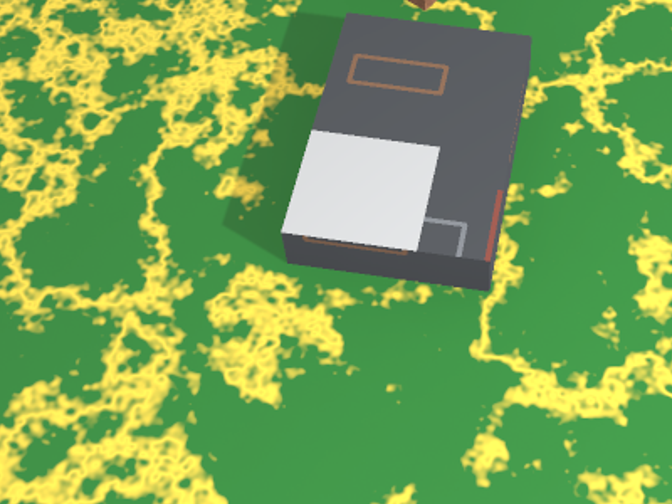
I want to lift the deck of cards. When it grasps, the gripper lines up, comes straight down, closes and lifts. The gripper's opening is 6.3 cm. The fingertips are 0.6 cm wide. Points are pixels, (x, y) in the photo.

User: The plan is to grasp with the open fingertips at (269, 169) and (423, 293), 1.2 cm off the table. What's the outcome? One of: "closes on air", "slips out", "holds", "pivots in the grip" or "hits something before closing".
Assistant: slips out
